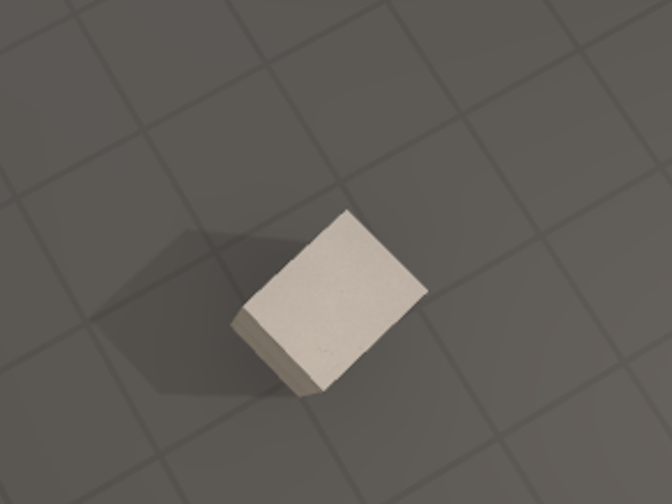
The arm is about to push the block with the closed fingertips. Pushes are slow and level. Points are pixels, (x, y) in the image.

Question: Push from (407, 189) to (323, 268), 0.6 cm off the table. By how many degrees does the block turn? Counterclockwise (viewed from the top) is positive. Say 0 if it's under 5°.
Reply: 27
